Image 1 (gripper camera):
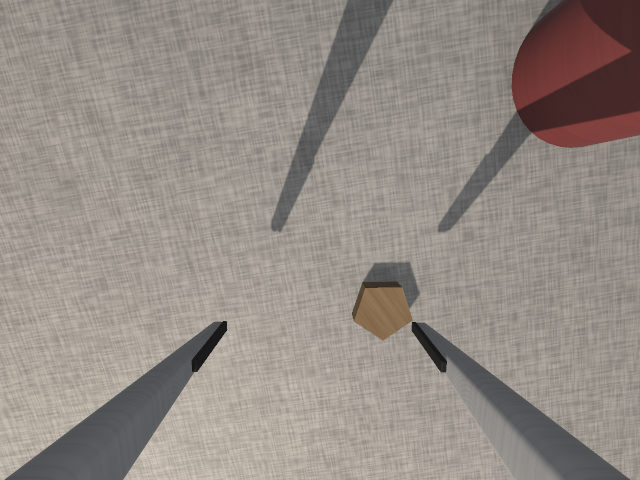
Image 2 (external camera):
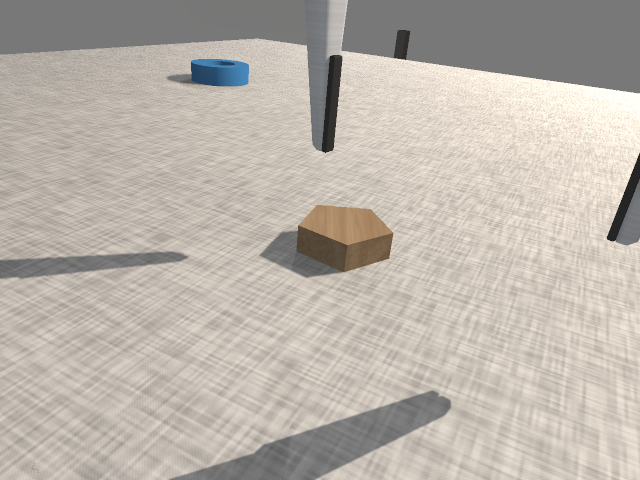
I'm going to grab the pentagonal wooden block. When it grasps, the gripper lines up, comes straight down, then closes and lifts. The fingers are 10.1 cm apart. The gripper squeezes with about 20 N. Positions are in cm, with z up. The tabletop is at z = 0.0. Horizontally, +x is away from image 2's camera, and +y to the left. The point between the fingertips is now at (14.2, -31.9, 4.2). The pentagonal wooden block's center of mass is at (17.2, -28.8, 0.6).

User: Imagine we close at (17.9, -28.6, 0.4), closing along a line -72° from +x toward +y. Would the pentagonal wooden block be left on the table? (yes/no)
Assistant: no
